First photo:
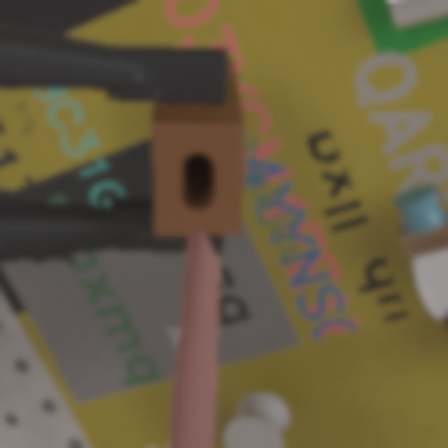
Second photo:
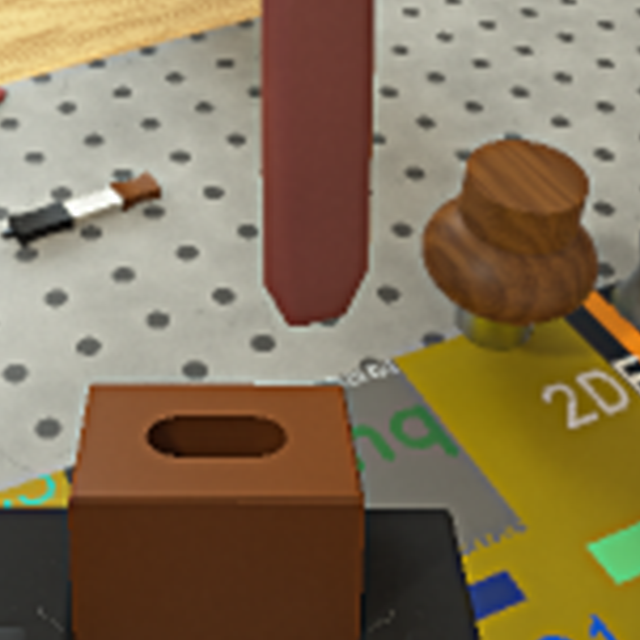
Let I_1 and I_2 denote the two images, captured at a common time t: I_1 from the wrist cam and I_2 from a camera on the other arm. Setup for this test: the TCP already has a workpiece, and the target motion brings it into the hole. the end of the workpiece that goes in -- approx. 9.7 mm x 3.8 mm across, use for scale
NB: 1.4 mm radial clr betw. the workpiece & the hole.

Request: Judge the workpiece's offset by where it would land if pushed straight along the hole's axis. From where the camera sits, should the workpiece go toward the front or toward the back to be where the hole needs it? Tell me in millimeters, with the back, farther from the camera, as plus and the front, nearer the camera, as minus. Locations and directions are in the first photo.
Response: -8.6 mm
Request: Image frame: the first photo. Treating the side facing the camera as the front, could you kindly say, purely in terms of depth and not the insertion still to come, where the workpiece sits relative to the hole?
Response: Behind it
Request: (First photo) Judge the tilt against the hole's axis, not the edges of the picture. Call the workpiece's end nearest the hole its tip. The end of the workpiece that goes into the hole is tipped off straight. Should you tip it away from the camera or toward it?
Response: toward
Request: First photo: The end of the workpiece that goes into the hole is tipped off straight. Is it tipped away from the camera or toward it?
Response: away
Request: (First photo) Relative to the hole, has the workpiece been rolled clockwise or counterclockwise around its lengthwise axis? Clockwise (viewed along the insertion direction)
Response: counterclockwise
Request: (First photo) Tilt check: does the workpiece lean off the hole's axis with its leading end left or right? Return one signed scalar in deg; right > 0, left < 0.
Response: 3.1
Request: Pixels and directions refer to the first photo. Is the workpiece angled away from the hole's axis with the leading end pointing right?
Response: yes
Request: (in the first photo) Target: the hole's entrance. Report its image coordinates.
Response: (198,182)
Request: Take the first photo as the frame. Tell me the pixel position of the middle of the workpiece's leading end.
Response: (204,244)
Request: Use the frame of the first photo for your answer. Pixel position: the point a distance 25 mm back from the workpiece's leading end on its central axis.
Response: (200,303)
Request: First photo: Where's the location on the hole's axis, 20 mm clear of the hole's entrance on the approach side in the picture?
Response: (200,223)
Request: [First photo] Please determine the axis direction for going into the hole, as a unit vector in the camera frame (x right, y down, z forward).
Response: [-0.01, -0.46, 0.89]
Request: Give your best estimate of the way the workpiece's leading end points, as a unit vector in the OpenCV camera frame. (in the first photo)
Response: [0.04, -0.43, 0.90]
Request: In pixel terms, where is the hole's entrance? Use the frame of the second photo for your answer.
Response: (216,436)
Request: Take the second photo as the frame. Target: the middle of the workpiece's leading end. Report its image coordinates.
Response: (316,315)
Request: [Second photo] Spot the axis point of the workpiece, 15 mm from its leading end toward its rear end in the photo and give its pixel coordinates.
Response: (317,154)
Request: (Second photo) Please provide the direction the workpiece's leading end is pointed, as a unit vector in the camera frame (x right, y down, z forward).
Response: [0.03, 0.93, 0.37]
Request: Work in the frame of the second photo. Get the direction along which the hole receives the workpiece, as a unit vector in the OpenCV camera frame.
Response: [0.00, 0.95, 0.32]
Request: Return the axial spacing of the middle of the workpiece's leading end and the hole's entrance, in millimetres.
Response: 11.3
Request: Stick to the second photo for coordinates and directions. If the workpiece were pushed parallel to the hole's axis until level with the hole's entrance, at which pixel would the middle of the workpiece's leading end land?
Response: (312,430)
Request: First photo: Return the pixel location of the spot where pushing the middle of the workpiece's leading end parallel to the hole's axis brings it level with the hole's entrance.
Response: (202,220)
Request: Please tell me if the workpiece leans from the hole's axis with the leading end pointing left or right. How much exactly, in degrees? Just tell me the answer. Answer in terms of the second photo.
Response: 1.3° right
